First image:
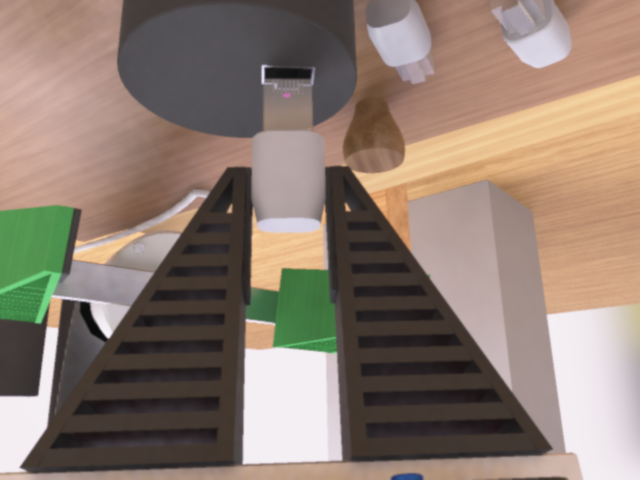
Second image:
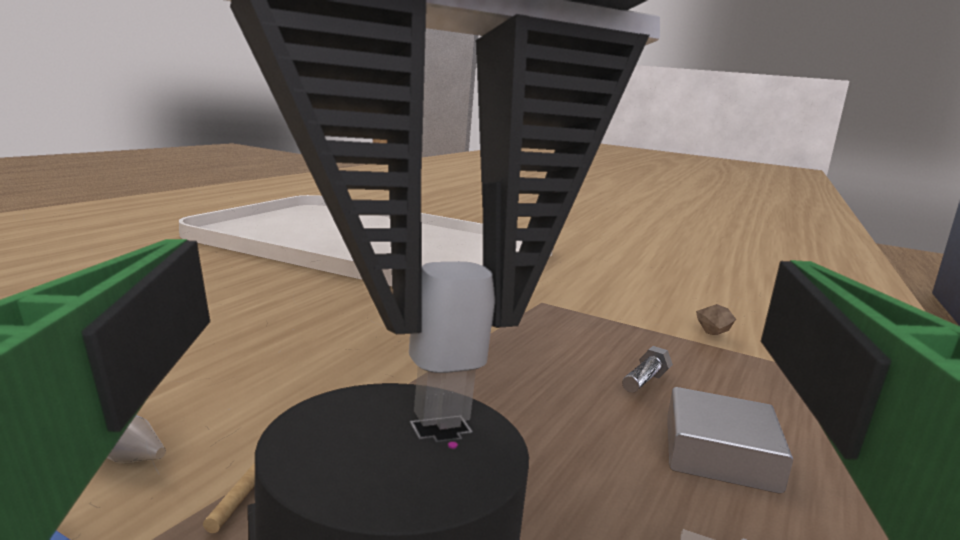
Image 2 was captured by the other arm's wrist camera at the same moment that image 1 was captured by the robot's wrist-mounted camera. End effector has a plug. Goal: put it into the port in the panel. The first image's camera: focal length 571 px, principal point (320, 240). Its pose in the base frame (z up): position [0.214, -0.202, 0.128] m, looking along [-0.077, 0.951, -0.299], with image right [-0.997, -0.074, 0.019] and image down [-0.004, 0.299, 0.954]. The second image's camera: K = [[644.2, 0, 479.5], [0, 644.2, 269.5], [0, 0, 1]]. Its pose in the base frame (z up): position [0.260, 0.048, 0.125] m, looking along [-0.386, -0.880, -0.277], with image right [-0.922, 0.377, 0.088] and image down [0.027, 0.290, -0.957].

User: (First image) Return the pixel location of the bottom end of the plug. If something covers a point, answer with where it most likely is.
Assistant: (287, 85)
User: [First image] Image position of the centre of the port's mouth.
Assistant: (287, 75)
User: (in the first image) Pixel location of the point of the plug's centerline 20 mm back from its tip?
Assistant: (288, 160)
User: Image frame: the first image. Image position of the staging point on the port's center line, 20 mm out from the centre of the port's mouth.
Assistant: (288, 148)
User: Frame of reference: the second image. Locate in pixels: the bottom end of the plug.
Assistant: (441, 416)
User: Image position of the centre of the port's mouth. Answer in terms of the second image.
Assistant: (441, 426)
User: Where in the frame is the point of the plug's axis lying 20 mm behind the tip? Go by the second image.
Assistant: (449, 338)
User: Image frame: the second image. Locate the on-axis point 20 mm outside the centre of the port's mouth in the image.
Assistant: (447, 348)
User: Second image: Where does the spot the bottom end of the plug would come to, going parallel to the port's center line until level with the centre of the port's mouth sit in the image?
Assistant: (440, 426)
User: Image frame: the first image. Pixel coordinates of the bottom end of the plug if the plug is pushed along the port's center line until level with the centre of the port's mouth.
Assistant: (287, 75)
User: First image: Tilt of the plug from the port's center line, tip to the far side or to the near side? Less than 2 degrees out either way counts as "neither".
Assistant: near side
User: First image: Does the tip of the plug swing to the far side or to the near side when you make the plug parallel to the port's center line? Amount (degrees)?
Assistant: 3 degrees to the far side
